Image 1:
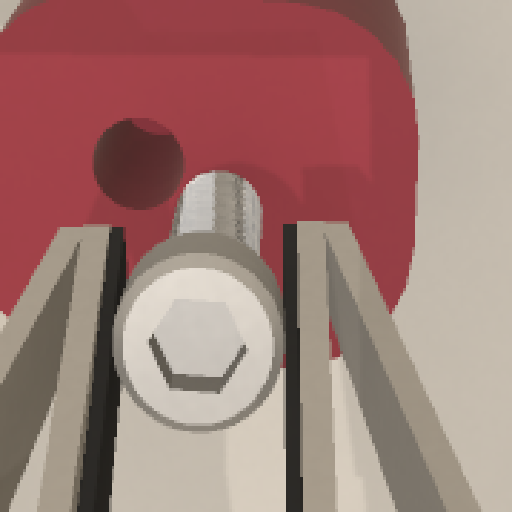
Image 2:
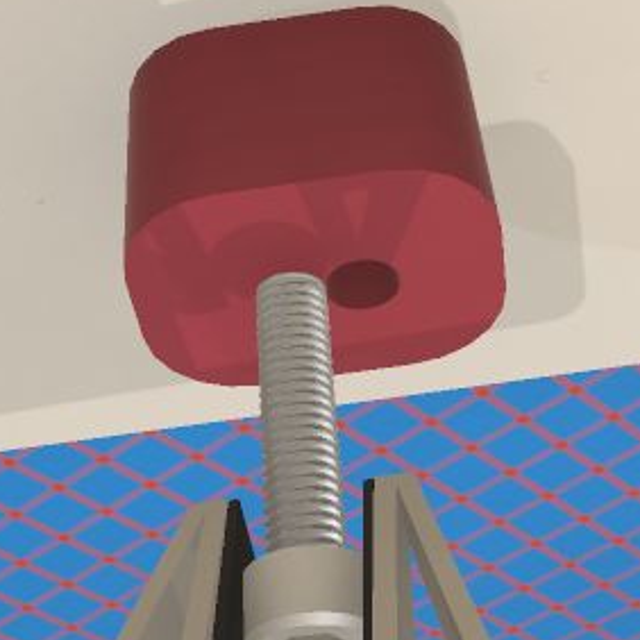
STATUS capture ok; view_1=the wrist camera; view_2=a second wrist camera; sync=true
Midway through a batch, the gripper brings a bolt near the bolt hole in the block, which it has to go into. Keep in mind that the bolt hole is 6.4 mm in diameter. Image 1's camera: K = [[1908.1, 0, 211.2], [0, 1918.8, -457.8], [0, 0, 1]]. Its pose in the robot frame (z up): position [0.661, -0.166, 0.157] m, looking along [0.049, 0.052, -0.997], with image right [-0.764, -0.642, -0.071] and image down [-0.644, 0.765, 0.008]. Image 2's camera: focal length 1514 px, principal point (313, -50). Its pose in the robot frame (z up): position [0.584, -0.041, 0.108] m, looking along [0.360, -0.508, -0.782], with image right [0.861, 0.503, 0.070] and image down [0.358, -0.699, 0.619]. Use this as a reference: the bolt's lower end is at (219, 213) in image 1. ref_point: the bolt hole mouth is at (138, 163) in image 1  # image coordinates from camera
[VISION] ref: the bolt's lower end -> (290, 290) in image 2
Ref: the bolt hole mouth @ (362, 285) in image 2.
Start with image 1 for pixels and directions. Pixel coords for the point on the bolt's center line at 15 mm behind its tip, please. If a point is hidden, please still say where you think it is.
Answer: (209, 275)

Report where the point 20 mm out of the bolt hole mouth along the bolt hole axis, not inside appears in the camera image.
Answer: (101, 276)

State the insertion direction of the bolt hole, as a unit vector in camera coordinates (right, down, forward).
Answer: [0.07, -0.01, 1.00]

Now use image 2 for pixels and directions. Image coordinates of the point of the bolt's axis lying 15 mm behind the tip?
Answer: (301, 462)

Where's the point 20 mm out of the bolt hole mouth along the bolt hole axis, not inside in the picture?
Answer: (388, 500)

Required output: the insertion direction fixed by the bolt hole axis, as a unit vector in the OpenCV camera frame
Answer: [-0.07, -0.62, 0.78]

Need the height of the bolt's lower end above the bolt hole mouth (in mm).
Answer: 1.5 mm

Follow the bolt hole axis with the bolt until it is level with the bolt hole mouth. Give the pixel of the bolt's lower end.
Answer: (289, 275)

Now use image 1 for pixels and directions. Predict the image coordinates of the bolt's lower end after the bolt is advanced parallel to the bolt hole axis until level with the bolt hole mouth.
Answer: (220, 205)

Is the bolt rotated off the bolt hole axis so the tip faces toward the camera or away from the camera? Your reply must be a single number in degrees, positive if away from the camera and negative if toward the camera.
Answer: 6.4

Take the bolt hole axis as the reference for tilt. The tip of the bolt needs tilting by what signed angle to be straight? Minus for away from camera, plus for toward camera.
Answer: +6.4°

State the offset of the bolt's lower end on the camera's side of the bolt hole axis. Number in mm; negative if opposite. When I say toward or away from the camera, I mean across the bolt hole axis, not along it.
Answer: -1.2

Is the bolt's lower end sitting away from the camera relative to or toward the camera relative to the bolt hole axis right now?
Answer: away

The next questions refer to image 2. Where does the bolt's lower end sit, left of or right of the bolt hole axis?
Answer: left

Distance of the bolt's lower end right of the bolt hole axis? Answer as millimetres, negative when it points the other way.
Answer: -6.0
